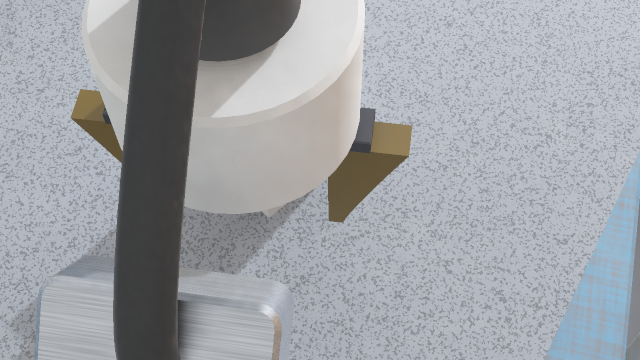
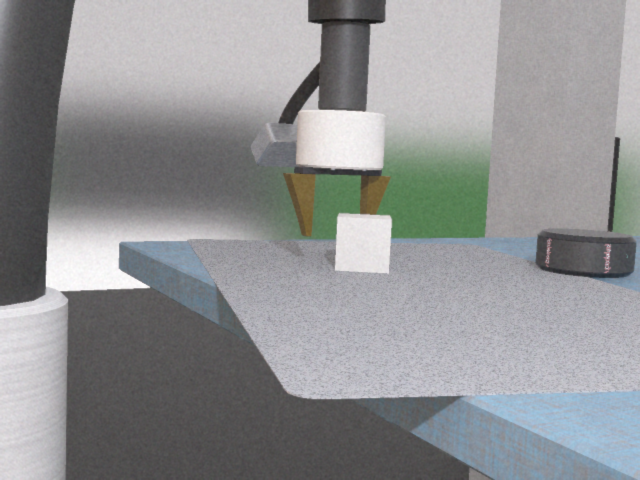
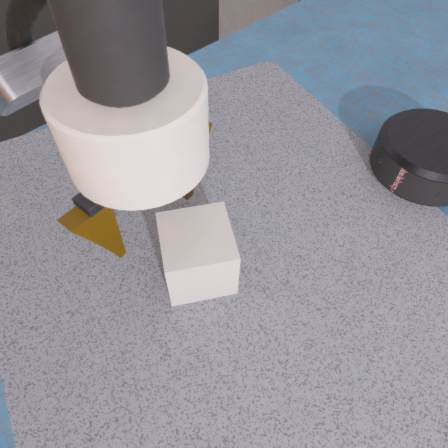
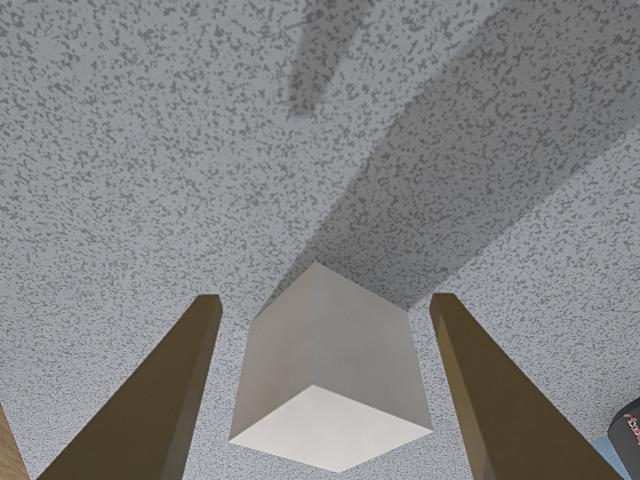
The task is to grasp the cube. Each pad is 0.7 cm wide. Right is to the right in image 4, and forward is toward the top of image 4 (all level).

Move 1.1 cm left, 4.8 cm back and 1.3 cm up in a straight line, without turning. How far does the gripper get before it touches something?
About 2.5 cm
